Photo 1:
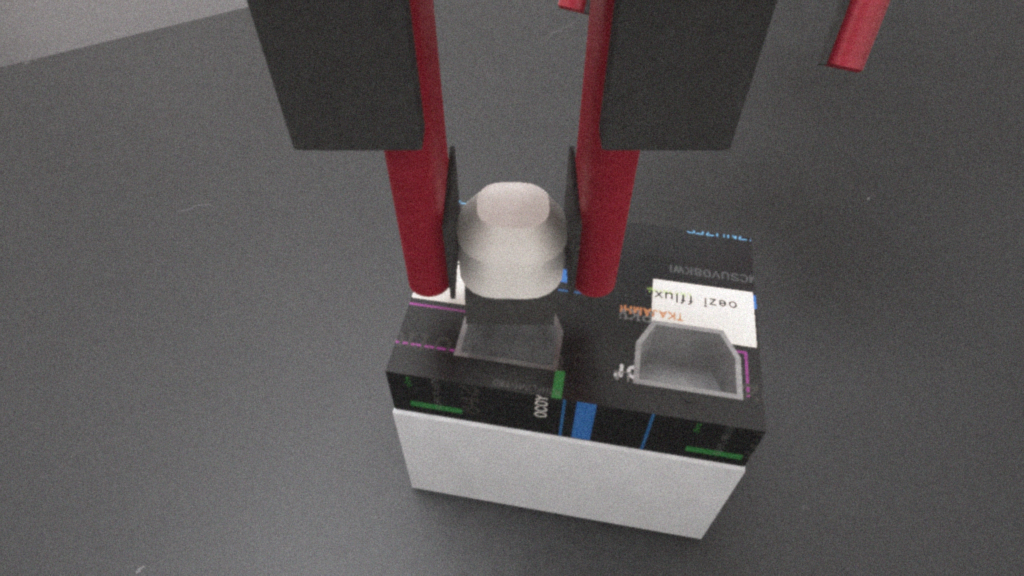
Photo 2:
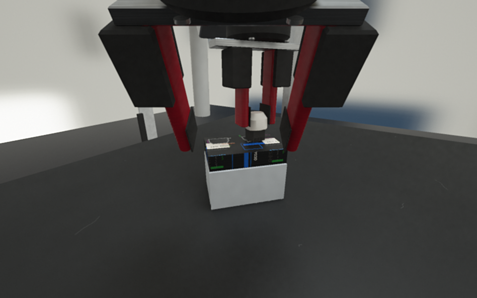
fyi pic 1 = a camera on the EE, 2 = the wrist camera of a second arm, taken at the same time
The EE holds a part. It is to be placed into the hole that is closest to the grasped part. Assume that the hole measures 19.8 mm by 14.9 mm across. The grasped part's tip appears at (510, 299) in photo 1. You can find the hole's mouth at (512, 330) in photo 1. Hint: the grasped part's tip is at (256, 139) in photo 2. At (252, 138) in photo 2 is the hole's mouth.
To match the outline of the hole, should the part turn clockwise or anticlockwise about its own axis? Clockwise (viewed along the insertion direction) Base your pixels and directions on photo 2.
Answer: Clockwise

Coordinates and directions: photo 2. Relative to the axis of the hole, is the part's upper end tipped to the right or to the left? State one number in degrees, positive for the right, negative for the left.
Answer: -1.5

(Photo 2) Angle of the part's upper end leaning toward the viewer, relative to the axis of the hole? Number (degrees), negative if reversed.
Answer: -0.9

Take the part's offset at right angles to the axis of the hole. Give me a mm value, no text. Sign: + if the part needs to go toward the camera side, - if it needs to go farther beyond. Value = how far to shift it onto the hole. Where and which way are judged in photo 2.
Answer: -6.6

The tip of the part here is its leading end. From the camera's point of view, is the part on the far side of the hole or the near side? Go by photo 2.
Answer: The near side
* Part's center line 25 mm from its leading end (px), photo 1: (512, 221)
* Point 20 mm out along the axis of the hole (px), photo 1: (513, 269)
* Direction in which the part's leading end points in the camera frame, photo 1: [-0.02, 0.62, 0.78]
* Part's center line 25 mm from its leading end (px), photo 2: (256, 116)
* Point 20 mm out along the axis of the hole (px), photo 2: (252, 120)
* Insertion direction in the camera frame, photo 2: [0.00, 0.93, 0.37]
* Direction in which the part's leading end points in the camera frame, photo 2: [0.03, 0.93, 0.36]
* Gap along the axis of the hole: 1.2 mm
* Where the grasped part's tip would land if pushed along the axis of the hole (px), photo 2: (256, 140)
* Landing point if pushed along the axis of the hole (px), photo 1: (509, 302)

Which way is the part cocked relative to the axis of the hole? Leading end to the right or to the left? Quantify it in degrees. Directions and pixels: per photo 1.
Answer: Left, 0.8 deg

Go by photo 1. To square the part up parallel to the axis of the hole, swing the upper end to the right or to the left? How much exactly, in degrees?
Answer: Left, 0.8 deg
